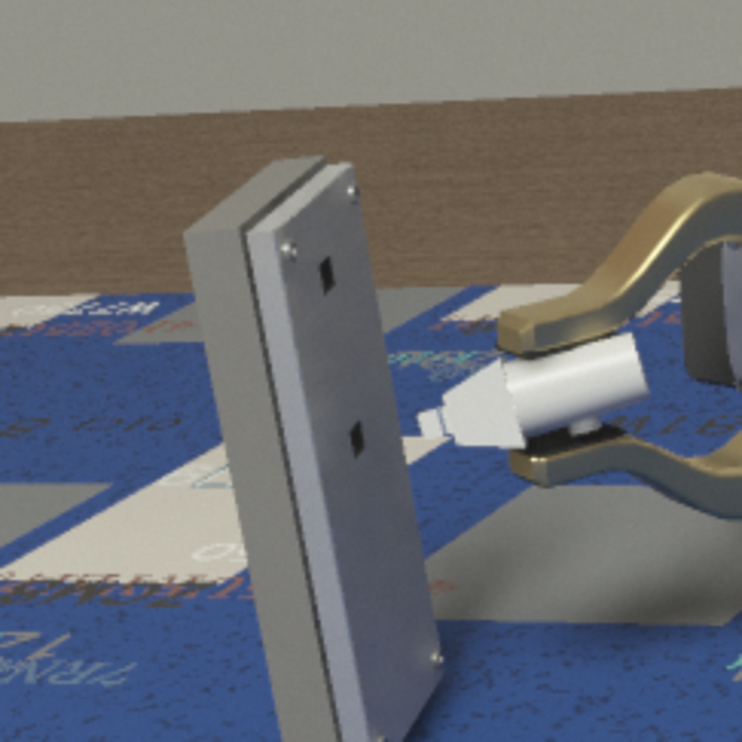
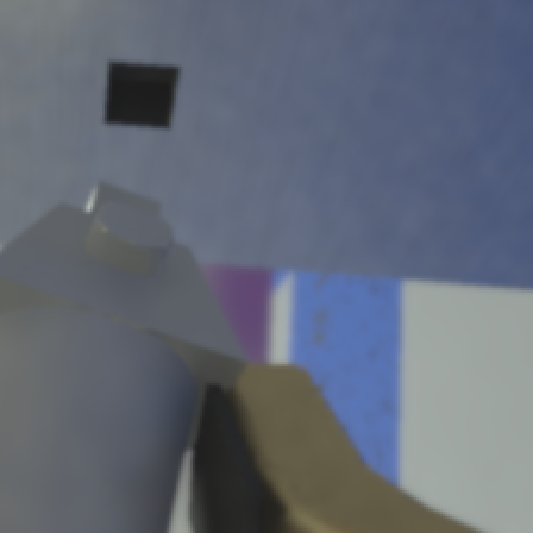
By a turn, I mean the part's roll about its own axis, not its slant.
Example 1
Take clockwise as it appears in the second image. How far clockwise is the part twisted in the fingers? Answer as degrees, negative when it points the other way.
15
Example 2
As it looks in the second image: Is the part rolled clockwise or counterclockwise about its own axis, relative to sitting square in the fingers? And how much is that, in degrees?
15° clockwise
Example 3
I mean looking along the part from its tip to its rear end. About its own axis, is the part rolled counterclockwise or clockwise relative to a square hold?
Counterclockwise
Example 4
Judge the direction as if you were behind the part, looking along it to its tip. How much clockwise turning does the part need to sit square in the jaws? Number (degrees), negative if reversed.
-15
